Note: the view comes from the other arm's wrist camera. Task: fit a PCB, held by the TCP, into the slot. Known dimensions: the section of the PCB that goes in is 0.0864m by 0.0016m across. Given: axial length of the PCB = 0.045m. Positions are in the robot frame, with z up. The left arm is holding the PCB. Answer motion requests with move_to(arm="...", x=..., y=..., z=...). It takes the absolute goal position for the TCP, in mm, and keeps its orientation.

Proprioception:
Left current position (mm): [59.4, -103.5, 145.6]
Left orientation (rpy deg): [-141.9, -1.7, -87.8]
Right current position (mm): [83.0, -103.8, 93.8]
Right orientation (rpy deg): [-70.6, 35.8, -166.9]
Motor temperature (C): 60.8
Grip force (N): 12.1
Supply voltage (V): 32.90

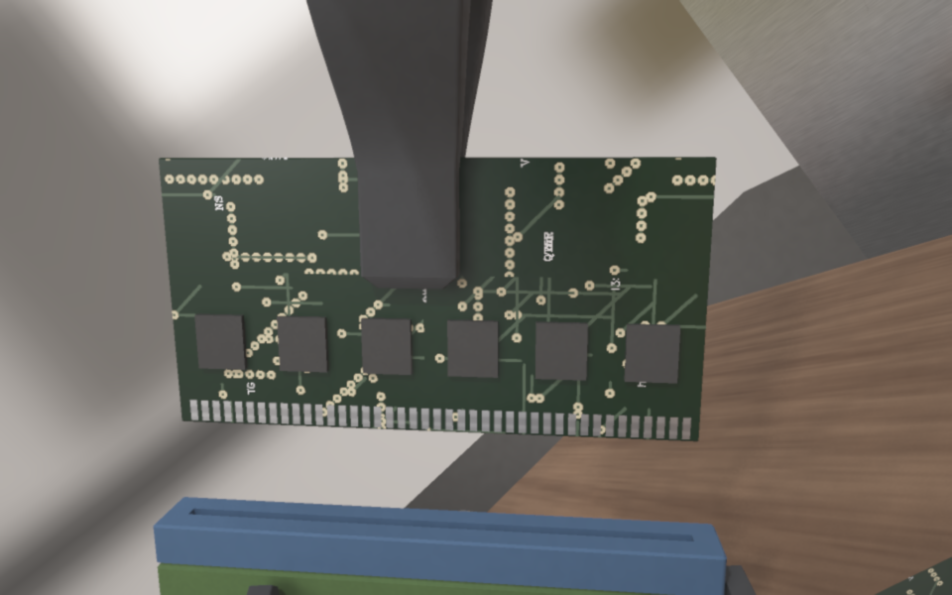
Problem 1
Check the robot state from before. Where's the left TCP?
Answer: [59.4, -103.5, 145.6]

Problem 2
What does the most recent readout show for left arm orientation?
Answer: [-141.9, -1.7, -87.8]

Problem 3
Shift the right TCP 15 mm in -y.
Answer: move_to(arm="right", x=83.0, y=-118.8, z=93.8)
